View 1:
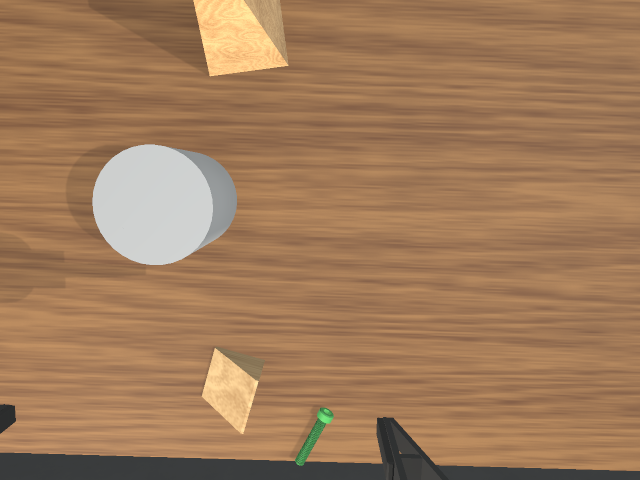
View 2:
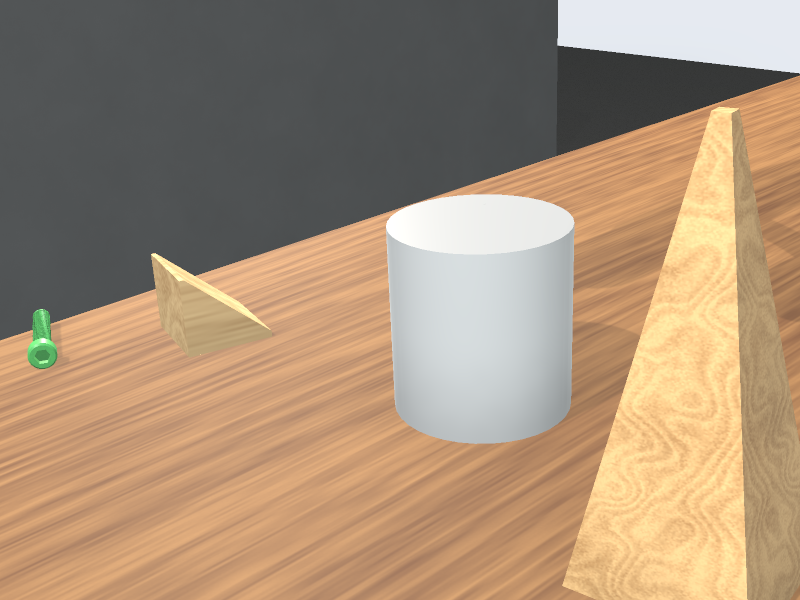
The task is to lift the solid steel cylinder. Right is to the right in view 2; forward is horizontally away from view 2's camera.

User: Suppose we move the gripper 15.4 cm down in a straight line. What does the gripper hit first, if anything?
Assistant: Nothing
